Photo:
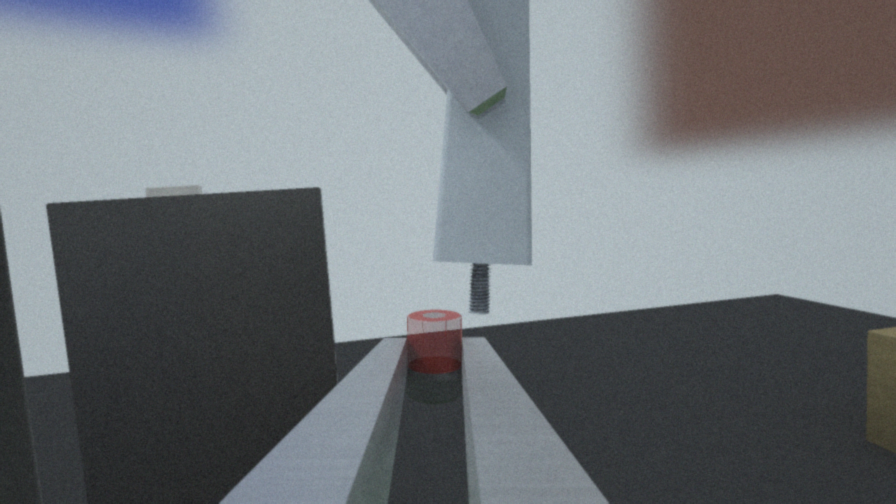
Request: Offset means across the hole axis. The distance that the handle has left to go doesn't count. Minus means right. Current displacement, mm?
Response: -12.6 mm
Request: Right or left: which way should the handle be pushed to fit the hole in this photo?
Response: It should be pushed to the left.
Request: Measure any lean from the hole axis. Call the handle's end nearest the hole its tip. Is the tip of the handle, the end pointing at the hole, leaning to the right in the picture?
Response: No
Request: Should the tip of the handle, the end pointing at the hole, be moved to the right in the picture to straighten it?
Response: Yes
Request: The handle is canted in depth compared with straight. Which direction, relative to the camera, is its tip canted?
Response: Toward the camera
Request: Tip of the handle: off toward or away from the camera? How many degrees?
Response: Toward, 4°
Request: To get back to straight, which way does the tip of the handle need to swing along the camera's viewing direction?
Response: Away from the camera
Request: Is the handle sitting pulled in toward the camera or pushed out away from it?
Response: Pulled in toward the camera, 11.3 mm.
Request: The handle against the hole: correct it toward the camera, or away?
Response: away
